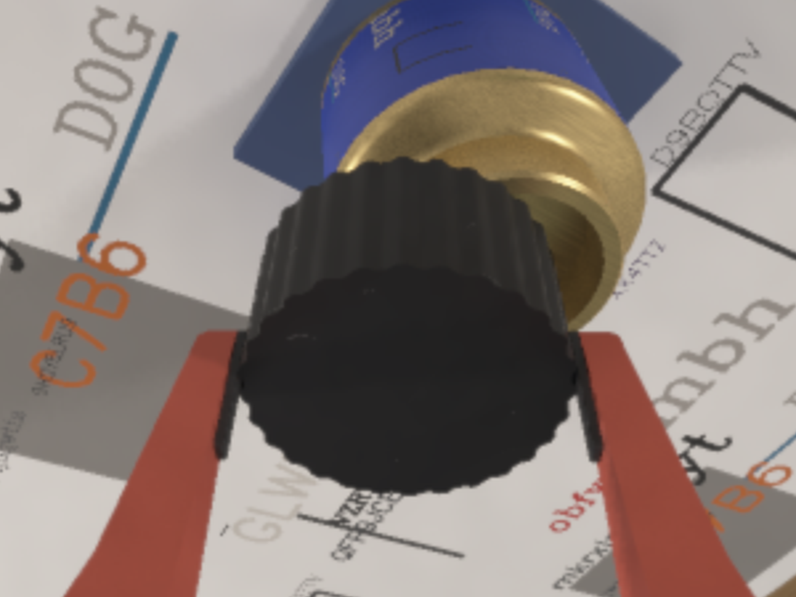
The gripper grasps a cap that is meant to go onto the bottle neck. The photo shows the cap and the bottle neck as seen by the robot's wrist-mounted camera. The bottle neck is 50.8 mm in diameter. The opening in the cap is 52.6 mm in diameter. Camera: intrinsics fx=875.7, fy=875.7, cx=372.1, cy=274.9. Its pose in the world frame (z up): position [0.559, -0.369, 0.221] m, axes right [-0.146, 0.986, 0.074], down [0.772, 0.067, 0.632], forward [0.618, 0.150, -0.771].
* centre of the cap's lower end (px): [406, 281]
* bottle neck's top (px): [503, 277]
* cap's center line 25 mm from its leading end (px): [406, 373]
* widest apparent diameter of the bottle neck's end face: 239 px
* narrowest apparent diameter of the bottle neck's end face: 178 px
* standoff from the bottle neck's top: 5 mm
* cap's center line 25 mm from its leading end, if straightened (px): [421, 372]
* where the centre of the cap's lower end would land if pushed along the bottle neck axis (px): [403, 264]
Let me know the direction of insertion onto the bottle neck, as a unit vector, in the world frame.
[0.00, 0.00, -1.00]
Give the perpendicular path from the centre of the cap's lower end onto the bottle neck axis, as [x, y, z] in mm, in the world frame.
[1.5, 21.3, 0.0]
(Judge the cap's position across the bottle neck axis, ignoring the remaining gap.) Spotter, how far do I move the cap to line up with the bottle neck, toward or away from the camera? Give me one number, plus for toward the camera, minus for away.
-9 mm
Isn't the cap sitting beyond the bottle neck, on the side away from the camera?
No
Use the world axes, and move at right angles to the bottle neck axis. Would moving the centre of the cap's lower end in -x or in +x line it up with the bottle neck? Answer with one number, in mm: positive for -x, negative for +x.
-2
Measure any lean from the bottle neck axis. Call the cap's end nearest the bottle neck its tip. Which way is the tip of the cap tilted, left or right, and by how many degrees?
Right, 6 degrees
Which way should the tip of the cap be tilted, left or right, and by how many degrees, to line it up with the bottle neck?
Left, 6 degrees
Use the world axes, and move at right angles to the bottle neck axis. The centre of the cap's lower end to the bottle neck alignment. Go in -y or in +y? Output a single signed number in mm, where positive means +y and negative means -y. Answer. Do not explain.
+21
